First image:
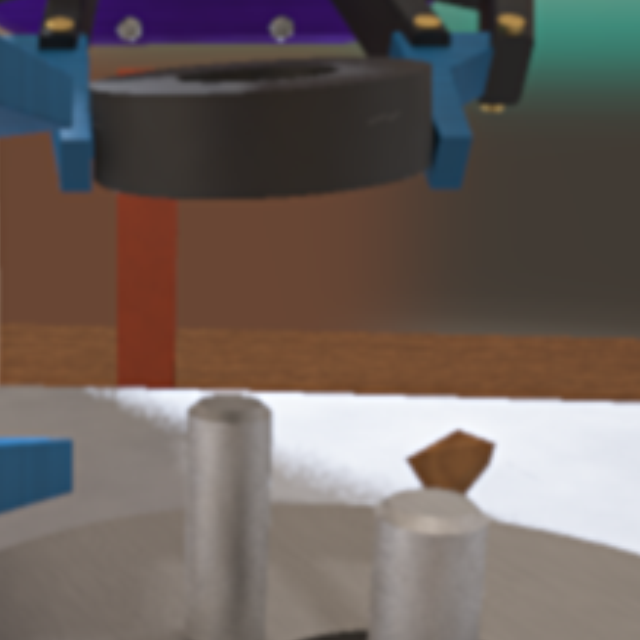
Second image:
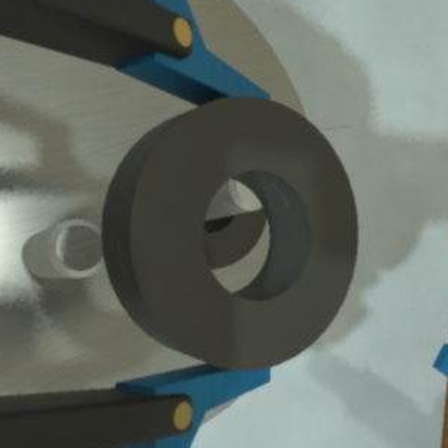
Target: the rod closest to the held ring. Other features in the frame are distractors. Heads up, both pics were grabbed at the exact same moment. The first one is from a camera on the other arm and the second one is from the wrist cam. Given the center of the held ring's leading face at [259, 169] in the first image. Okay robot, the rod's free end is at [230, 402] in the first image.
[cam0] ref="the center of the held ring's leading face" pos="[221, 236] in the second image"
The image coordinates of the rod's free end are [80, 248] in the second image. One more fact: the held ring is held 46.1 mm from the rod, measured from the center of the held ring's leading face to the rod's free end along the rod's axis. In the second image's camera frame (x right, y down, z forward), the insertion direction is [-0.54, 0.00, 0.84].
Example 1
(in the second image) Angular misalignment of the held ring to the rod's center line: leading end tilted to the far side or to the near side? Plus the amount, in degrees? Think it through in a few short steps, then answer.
Leading end at [221, 236]
10 mm back along its center line: [245, 236]
If it were straight, that would be at [243, 233]
The difference has a component of 1.6 px to the far side
At about 4.06 px/mm, that's 1.6 / 4.06 = 0.4 mm
Its rear end leans asin(0.4 / 10) = 2° that way, so its leading end points to the near side
Answer: near side, 2°
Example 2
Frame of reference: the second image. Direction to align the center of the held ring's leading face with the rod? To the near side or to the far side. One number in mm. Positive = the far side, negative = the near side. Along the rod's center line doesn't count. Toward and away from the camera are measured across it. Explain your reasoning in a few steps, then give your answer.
The second image: leading end at [221, 236], rod at [80, 248]
The first image: leading end at [259, 169], rod at [230, 402]
Let g be the gap along the axis, d the offset away from the second image's camera, and s the offset downward in the second image
s ≈ 3.0 mm
In the second image it looks 30.4 mm out along the axis: 0.24 g + 0.97 d - 0.04 s = 30.4
In the first image it looks 39.0 mm out along the axis: 0.96 g - 0.25 d - 0.09 s = 39.0
Solving: g = 46.1 mm, d = 20.1 mm
Answer: -20.1
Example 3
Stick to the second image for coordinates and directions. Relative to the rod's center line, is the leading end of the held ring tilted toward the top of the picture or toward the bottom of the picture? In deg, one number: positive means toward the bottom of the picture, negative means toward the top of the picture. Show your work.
Leading end at [221, 236]
10 mm back along its center line: [245, 236]
If it were straight, that would be at [243, 233]
The difference has a component of 3.4 px toward the bottom of the picture
At about 4.71 px/mm, that's 3.4 / 4.71 = 0.7 mm
Its rear end leans asin(0.7 / 10) = 4° that way, so its leading end points toward the top of the picture
Answer: -4
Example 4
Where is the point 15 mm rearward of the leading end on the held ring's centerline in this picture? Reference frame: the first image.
[257, 77]
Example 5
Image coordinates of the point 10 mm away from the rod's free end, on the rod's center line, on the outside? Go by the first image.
[231, 351]
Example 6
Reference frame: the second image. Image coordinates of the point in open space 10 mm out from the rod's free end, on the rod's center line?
[89, 246]
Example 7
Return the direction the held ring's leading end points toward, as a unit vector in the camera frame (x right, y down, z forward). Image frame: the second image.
[-0.58, -0.06, 0.81]
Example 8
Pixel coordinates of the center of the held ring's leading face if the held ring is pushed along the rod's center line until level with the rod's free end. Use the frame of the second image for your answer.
[150, 246]
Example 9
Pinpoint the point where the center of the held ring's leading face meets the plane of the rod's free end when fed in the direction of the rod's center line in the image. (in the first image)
[251, 433]
